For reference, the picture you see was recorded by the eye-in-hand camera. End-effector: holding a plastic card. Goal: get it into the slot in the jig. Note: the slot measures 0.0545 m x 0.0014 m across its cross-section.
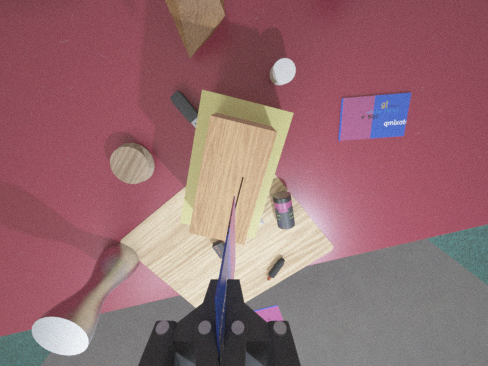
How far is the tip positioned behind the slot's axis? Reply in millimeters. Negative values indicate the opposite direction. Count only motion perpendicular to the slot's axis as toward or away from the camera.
-4.0
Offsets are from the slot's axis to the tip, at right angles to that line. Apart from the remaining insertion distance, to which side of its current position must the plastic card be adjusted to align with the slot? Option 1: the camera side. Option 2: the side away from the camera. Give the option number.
2
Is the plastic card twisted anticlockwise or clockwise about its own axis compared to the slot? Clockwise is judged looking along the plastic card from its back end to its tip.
anticlockwise
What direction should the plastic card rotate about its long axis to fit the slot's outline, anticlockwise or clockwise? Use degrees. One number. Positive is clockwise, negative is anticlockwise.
+13
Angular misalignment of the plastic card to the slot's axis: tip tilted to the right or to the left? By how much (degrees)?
right, 1 degree
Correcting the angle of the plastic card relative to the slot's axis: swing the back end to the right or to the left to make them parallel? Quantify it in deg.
right, 1 degree
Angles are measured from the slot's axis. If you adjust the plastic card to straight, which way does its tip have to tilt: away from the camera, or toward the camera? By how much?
Toward the camera, 2 degrees
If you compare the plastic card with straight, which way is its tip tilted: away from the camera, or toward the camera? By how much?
Away from the camera, 2 degrees
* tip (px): [234, 231]
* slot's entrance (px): [236, 203]
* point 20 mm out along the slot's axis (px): [235, 213]
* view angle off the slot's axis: 26 degrees
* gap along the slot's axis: 53.7 mm
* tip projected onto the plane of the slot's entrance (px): [237, 199]
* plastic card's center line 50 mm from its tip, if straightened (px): [230, 286]
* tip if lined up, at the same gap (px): [233, 236]
